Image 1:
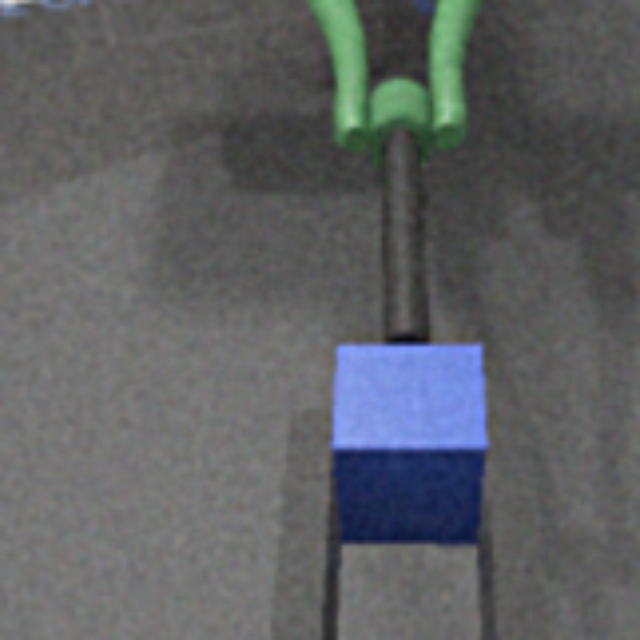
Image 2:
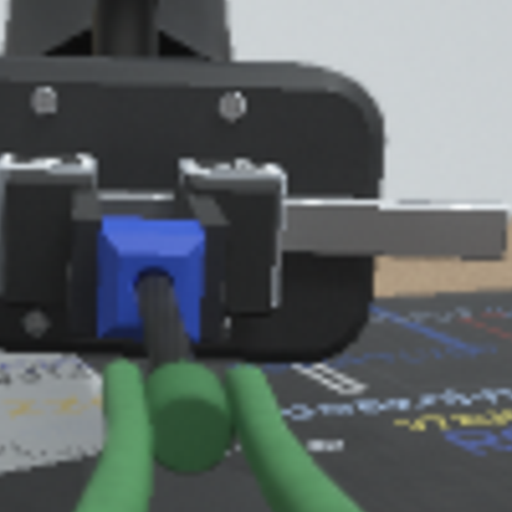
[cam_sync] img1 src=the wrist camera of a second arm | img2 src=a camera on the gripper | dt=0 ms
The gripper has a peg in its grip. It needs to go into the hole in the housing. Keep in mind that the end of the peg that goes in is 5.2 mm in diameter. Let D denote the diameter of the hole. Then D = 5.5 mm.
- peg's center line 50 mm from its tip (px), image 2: (187, 423)
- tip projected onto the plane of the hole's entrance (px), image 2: (152, 286)
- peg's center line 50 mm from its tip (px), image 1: (400, 120)
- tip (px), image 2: (154, 293)
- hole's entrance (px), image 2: (153, 287)
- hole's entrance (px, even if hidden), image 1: (406, 378)
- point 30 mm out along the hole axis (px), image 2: (165, 337)
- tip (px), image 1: (407, 350)
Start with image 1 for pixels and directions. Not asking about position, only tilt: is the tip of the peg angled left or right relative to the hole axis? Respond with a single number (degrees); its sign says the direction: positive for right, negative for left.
1.2
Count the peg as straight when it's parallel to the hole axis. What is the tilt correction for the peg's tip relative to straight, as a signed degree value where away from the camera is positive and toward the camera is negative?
+4.1°
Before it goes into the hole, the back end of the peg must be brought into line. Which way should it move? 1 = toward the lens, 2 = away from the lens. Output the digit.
1
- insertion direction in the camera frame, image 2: [0.09, -0.20, 0.98]
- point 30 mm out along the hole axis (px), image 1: (407, 205)
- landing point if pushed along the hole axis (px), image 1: (407, 378)
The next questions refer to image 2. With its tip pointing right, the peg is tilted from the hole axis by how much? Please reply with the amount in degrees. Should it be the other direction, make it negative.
-1.1
